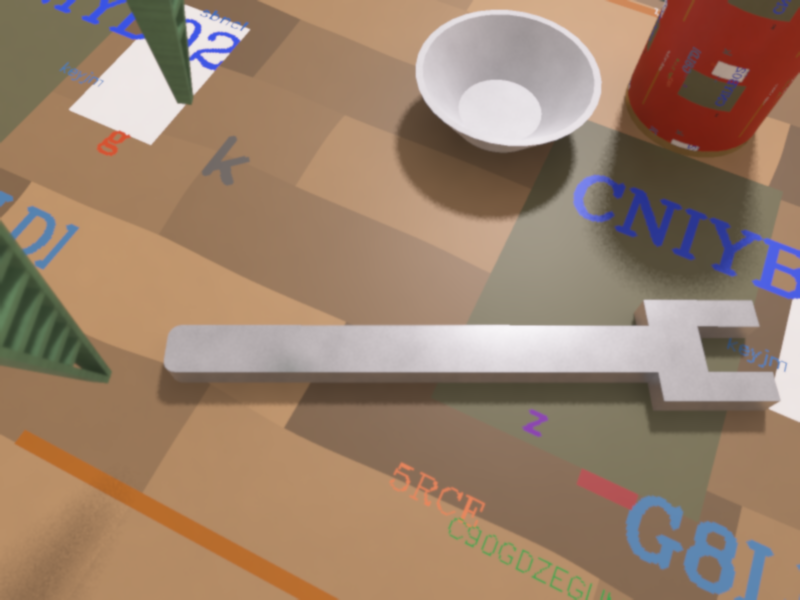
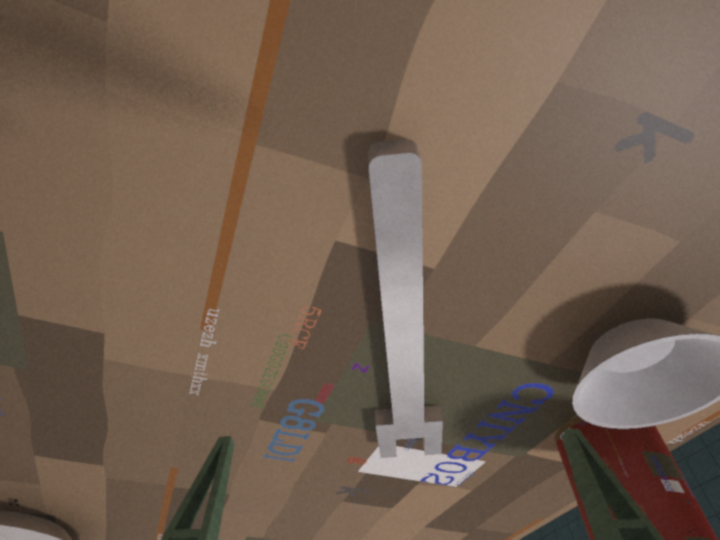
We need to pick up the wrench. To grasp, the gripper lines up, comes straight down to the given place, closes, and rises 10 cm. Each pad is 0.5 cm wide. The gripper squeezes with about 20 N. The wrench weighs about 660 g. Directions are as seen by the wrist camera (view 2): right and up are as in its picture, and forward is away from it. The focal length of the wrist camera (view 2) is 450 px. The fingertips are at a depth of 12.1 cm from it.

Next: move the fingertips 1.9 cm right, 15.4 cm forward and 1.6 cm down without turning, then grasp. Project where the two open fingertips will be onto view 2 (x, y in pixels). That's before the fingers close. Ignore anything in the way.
(335, 370) and (481, 367)

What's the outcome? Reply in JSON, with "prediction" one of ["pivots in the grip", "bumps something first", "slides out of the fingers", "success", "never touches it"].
{"prediction": "never touches it"}
